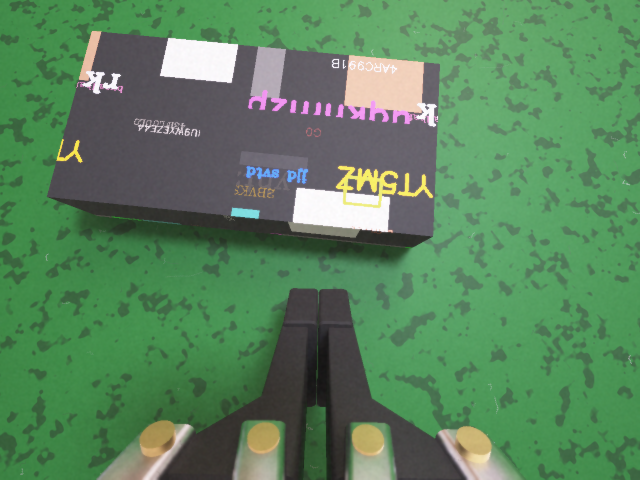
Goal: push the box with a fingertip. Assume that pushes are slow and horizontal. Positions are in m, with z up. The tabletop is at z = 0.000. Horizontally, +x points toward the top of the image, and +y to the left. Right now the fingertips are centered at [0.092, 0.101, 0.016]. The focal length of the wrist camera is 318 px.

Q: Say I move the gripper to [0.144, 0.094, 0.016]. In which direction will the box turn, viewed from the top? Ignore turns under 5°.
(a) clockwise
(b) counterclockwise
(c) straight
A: b

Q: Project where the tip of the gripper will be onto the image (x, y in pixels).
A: [338, 168]

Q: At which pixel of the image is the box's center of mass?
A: [258, 144]
